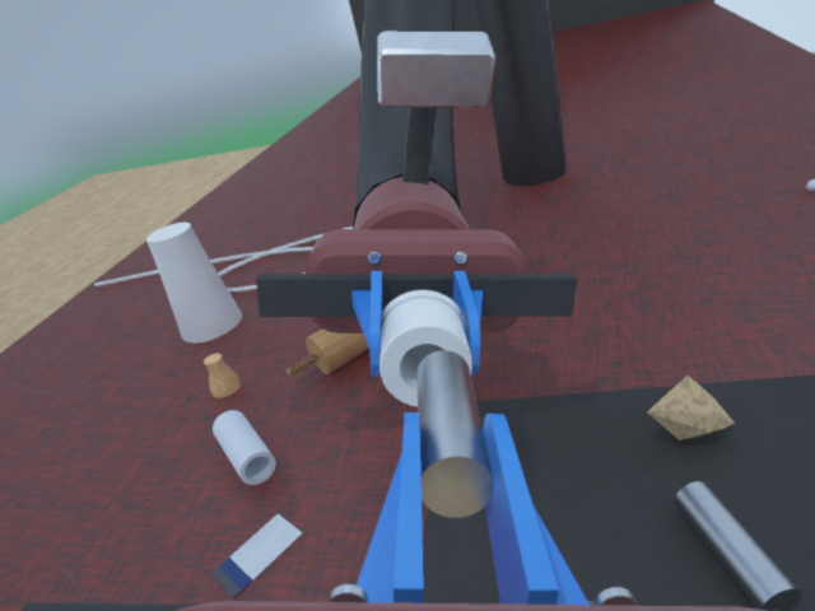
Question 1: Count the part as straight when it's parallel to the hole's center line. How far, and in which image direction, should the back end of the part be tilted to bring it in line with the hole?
1.9° to the right
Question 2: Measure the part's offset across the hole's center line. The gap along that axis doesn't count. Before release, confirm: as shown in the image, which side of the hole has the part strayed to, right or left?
Right
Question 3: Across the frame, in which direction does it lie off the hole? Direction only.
right
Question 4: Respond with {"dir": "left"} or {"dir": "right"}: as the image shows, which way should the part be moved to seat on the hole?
{"dir": "left"}
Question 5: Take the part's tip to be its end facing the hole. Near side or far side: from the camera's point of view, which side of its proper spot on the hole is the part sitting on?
Near side
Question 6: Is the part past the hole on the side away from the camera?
No
